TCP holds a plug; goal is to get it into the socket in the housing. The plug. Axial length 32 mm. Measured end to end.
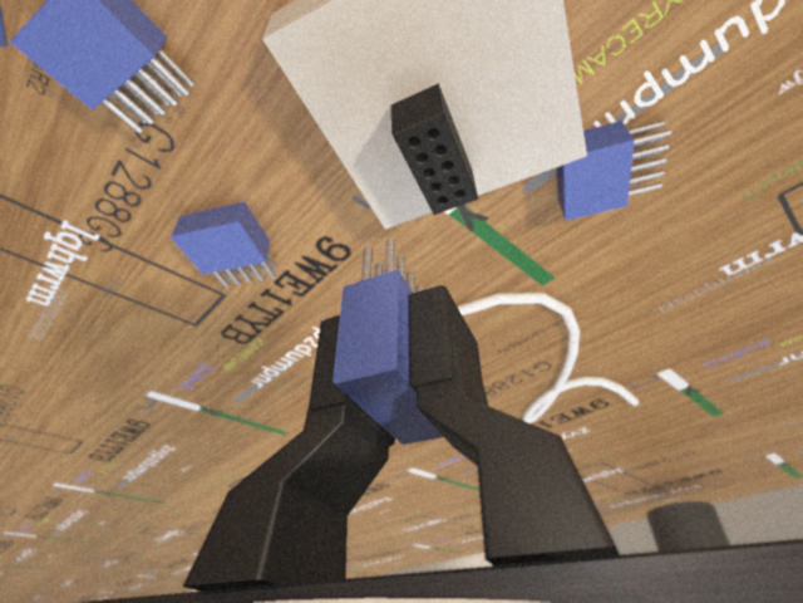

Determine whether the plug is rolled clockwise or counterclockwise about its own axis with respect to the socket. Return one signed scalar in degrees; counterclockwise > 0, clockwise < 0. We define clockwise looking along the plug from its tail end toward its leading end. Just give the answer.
0
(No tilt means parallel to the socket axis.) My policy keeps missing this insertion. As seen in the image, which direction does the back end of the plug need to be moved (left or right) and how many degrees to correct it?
Right, 2 degrees
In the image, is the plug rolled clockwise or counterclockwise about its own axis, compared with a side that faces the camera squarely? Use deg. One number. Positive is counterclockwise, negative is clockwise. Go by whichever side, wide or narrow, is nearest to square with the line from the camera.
+25
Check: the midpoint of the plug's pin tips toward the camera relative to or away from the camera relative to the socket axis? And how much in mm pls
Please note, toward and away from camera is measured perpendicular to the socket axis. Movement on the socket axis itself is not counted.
0.9 mm away
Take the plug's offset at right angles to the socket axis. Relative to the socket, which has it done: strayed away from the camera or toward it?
away
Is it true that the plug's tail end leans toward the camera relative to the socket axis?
Yes
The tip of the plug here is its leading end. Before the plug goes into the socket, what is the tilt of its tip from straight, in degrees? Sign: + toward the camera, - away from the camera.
-2°
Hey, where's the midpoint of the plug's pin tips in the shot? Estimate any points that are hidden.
[400, 277]
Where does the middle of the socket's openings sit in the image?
[438, 169]
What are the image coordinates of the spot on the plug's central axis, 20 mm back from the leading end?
[399, 354]
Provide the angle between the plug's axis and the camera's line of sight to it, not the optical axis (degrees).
47
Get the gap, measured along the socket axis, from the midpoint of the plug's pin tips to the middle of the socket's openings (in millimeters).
35.8
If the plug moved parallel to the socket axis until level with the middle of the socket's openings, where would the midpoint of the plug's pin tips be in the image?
[396, 177]
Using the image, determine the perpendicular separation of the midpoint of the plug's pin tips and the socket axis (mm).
11.2
